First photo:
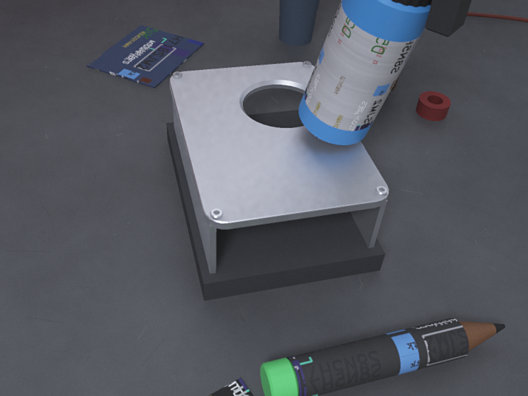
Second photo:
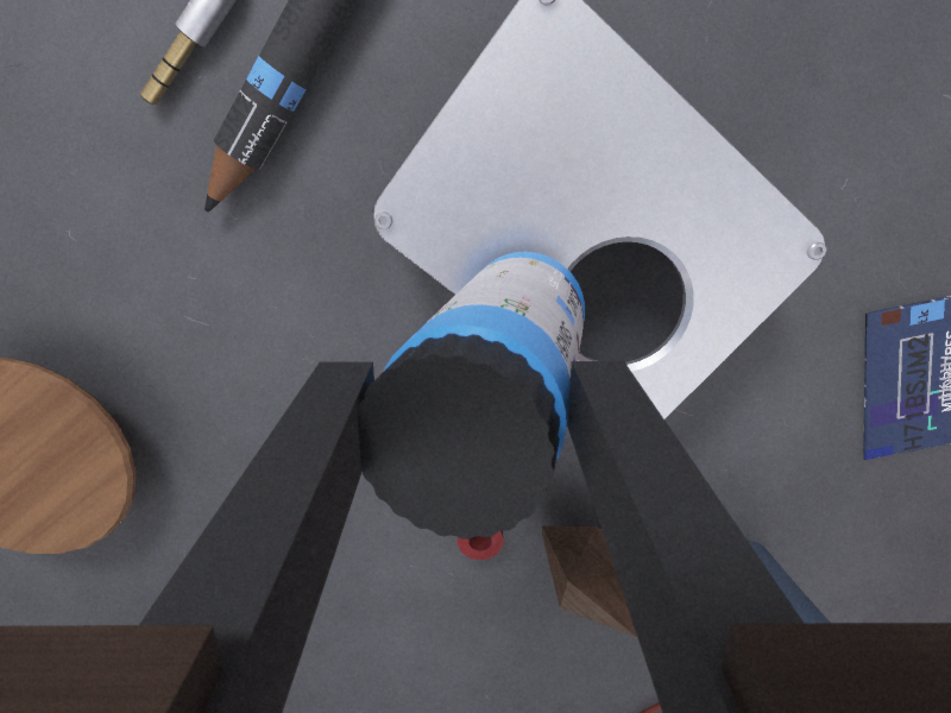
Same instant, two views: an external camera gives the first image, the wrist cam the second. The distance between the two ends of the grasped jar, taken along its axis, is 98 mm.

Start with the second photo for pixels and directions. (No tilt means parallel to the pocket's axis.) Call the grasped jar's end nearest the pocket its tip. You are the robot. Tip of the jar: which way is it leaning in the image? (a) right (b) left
a
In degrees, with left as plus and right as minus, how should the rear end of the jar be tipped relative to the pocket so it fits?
-13°
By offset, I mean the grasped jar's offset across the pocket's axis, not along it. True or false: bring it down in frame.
True
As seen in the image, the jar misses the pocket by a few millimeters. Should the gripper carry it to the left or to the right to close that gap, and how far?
To the right, 34.3 mm
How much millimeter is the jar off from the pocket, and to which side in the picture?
34.3 mm to the left
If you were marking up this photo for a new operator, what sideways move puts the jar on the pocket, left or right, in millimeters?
Right, 34.3 mm
